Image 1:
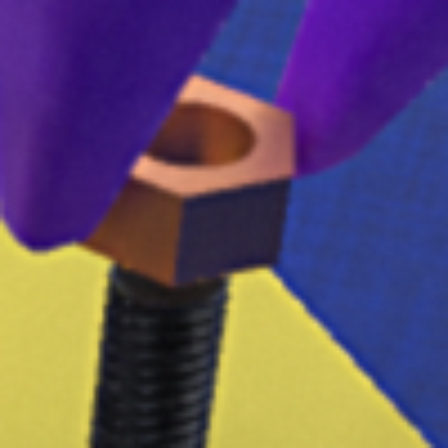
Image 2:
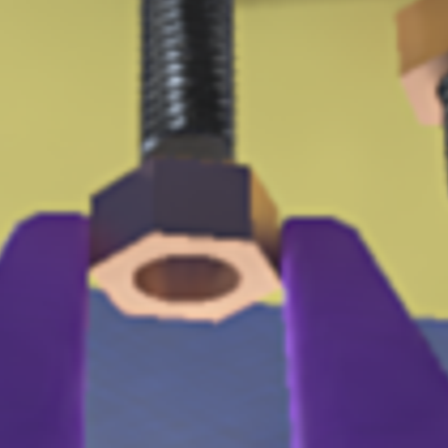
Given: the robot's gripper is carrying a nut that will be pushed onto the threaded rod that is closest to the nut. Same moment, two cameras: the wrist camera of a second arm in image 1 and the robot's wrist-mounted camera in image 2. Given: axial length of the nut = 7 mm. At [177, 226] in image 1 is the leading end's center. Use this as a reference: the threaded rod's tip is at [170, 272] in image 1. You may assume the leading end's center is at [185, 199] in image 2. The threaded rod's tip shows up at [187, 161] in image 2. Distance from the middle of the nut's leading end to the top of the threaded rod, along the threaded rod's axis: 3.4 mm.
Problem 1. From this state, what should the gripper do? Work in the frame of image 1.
It's lined up and straight, so push it straight on.

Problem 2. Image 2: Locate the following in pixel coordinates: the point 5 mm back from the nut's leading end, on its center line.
[186, 257]

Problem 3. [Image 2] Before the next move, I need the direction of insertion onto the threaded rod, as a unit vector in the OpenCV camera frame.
[0.01, -0.84, 0.54]

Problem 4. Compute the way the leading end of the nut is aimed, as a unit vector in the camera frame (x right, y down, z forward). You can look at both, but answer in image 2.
[0.00, -0.85, 0.53]

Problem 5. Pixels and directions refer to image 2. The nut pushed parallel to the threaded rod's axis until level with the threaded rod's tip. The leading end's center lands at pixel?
[185, 161]

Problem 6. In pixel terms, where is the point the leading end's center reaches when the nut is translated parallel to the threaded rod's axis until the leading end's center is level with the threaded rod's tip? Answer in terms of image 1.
[171, 271]

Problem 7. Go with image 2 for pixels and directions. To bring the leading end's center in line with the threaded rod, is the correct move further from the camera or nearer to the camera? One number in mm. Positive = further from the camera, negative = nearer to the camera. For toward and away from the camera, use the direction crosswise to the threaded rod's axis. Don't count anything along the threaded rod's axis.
0.0
